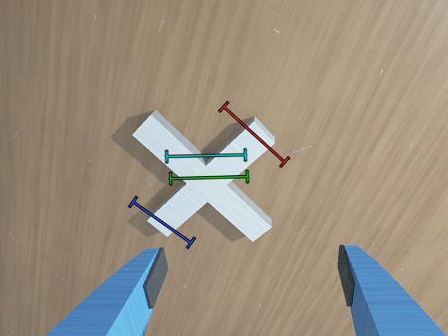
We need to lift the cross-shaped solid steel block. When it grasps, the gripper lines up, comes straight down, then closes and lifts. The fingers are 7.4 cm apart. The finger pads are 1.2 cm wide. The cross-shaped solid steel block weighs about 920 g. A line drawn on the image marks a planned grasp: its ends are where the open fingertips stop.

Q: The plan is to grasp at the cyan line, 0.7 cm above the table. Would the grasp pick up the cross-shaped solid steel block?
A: No.
